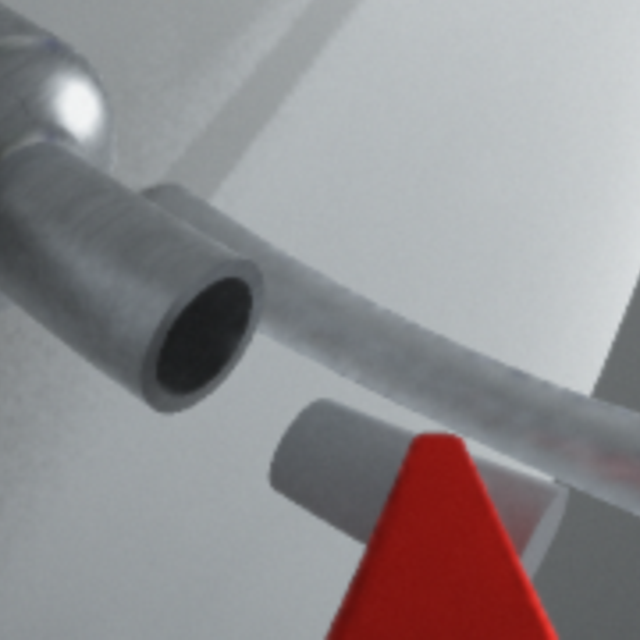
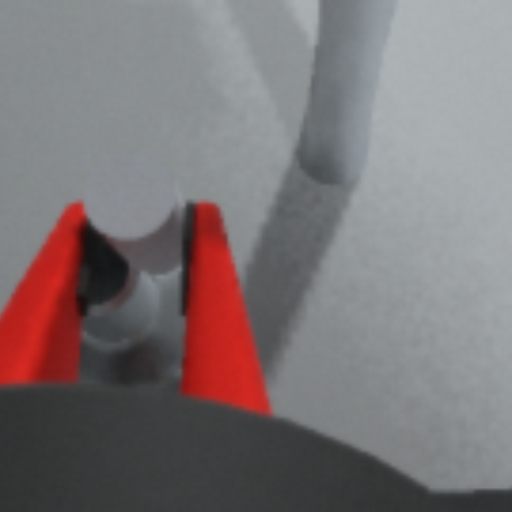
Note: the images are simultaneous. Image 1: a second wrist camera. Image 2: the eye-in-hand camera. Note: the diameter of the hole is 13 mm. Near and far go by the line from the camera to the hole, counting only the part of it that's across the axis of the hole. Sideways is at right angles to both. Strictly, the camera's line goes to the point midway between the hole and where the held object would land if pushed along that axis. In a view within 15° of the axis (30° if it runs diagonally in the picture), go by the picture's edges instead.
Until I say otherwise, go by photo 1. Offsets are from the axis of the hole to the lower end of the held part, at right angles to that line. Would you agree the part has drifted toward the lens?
No

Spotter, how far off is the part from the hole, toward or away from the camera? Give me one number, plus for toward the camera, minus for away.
-12 mm

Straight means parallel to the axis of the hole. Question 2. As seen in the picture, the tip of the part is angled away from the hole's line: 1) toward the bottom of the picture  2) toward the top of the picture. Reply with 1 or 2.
1

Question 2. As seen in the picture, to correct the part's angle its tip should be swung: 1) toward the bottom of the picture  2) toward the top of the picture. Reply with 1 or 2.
2

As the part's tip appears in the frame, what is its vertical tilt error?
Tip tilted down

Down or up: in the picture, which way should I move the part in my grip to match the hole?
up
